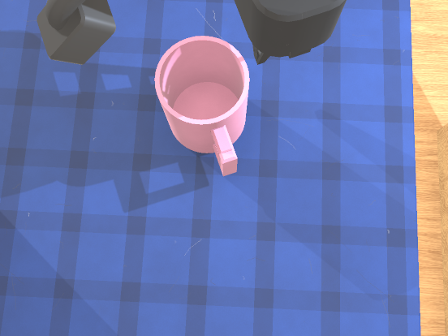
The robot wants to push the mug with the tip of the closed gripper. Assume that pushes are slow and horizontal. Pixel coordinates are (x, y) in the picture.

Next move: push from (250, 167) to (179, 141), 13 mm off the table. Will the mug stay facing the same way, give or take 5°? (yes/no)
no
